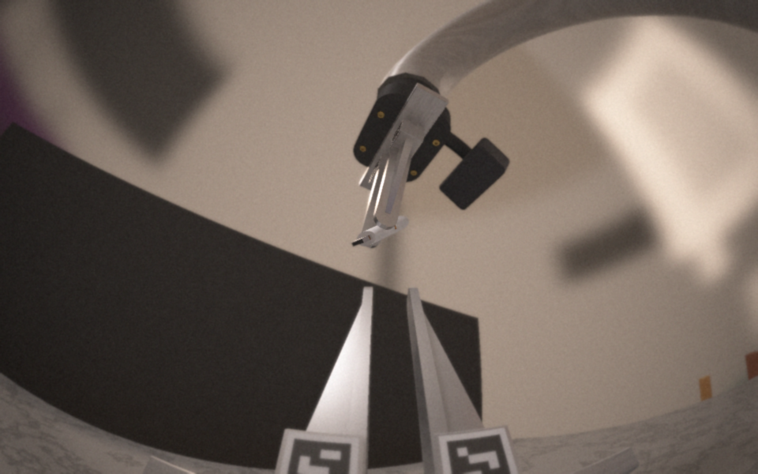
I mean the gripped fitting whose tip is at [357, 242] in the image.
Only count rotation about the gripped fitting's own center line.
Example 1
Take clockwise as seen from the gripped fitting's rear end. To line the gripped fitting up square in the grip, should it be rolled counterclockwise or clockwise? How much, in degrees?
clockwise, 18.7°

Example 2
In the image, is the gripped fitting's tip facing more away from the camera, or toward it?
toward

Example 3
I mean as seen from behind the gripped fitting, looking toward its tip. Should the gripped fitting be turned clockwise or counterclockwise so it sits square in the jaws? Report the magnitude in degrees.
clockwise, 18.7°

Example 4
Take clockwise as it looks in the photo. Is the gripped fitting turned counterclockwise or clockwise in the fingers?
clockwise
